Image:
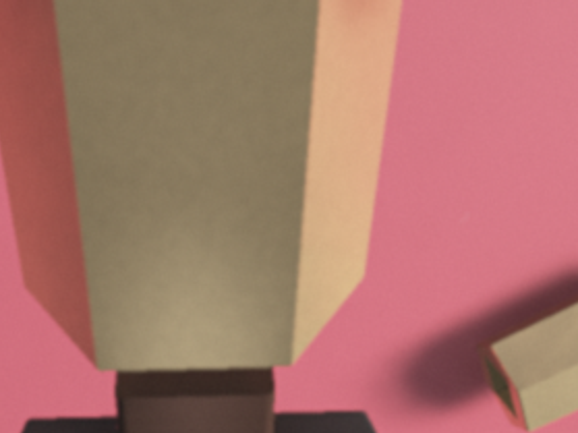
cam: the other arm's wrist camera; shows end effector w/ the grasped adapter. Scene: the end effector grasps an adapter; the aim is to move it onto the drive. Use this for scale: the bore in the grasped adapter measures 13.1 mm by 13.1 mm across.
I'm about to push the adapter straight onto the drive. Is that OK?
Yes. It's lined up and straight, so push it straight on.
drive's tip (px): [193, 350]
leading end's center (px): [192, 285]
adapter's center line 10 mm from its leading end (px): [190, 157]
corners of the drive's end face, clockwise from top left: [121, 311], [265, 307], [277, 394], [113, 398]
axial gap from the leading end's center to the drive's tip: 6 mm
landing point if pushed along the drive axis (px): [193, 350]
